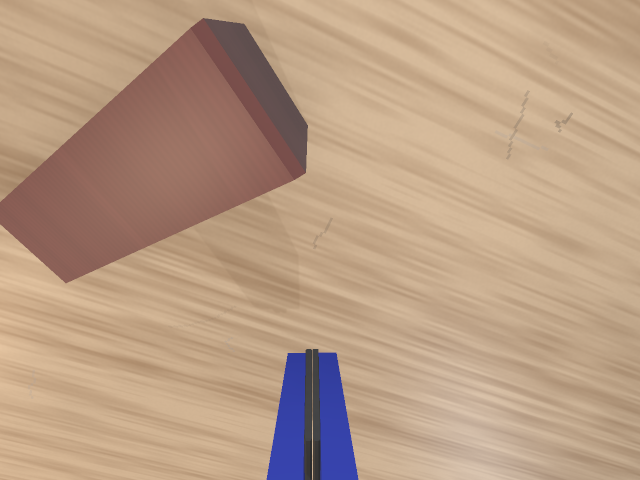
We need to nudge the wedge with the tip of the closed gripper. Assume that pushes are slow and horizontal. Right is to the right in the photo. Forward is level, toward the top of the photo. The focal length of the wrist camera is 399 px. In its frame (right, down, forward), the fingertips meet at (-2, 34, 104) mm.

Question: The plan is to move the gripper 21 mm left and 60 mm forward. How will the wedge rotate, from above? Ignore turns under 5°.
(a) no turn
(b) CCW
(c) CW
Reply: b

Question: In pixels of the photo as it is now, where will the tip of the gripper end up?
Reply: (200, 139)

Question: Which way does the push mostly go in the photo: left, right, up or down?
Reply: up

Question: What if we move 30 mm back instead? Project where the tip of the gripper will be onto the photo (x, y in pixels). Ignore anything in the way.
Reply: (313, 447)

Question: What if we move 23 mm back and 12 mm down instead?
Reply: (312, 398)
